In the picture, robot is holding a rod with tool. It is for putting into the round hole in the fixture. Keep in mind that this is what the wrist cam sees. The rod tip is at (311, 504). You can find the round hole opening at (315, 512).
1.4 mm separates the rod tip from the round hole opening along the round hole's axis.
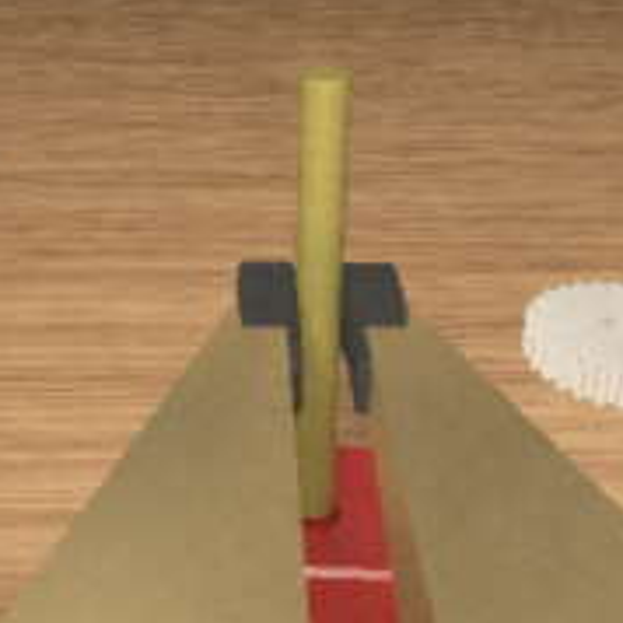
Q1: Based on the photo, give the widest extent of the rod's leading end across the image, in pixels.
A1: 43 px
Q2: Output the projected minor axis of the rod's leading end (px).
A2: 27 px
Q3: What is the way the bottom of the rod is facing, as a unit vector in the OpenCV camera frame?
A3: [-0.02, 0.92, 0.39]
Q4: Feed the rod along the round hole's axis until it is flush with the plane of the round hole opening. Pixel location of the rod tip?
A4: (310, 512)
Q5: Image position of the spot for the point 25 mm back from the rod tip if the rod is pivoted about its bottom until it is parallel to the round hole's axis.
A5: (316, 353)
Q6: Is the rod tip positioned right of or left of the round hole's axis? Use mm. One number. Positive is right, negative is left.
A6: -0.6
